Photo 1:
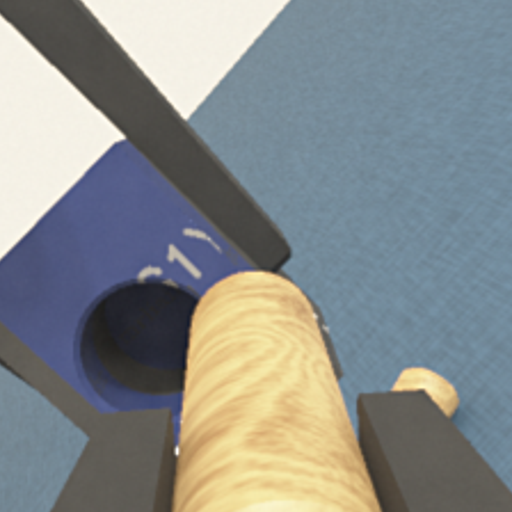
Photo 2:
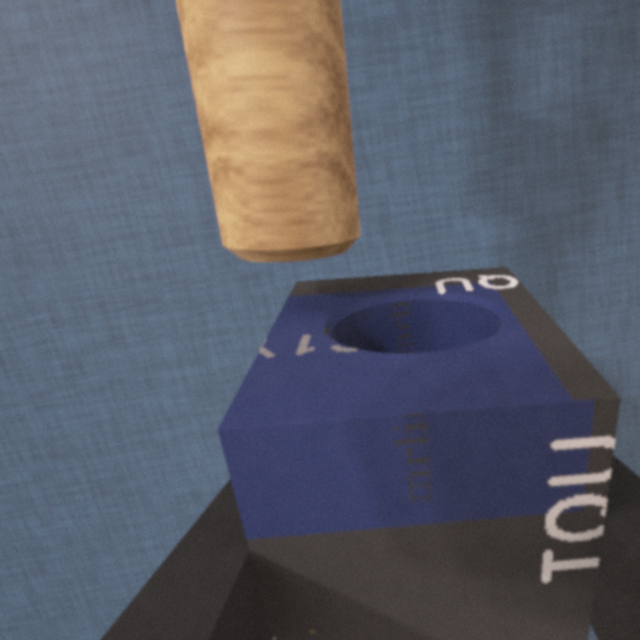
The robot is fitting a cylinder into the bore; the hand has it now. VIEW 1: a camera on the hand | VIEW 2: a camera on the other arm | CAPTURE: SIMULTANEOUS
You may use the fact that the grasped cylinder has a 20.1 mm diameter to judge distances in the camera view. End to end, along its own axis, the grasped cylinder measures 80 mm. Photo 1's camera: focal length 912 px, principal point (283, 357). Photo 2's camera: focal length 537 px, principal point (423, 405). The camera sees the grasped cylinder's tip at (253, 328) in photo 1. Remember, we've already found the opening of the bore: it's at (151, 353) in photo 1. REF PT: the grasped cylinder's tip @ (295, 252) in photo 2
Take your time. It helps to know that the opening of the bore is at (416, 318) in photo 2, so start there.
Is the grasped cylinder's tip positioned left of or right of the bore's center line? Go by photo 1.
Right

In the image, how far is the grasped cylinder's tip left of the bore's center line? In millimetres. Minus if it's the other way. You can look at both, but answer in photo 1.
-16.2

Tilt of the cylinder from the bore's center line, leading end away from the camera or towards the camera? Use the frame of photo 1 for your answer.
Towards

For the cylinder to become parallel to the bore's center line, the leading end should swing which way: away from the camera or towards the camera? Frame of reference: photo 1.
Away

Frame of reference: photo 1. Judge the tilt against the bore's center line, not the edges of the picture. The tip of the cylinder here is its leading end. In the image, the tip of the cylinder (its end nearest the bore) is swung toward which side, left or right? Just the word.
left

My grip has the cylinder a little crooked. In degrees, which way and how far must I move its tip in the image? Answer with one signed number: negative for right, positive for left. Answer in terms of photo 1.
-1.6°

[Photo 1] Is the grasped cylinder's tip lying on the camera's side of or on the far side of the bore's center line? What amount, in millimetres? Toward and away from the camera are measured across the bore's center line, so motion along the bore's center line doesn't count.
Camera's side, 9.7 mm

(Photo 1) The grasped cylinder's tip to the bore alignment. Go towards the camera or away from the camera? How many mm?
Away, 9.7 mm
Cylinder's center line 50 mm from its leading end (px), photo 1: (268, 461)
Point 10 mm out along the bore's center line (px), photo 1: (145, 370)
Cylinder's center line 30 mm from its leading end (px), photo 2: (261, 9)
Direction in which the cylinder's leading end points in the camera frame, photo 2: [0.04, 0.90, 0.43]
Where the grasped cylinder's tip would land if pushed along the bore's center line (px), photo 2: (304, 310)
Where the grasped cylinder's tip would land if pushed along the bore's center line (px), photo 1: (253, 315)
